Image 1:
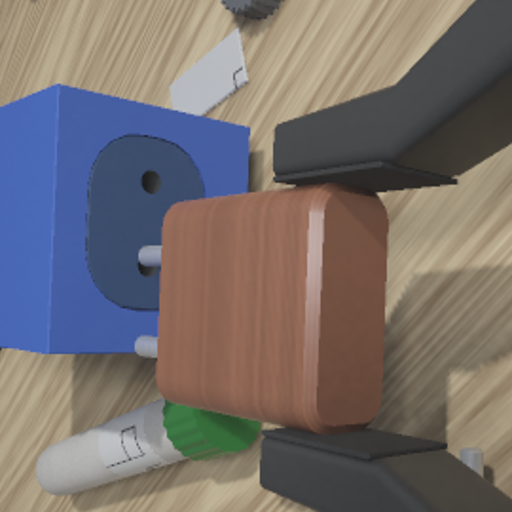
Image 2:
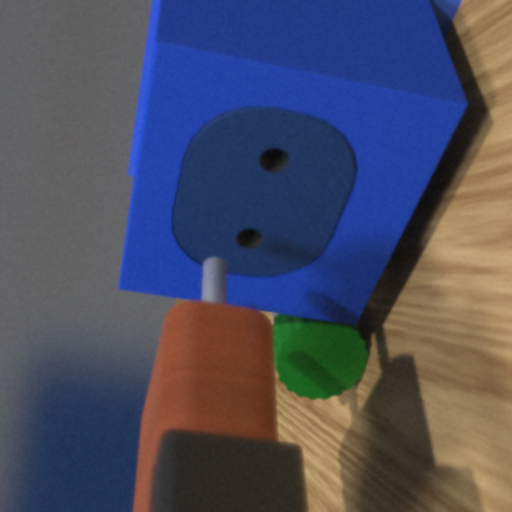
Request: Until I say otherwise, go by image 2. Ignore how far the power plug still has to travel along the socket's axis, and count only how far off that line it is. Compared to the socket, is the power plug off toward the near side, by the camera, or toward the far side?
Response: Toward the far side, 16 mm.
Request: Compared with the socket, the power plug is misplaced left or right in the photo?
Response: Left
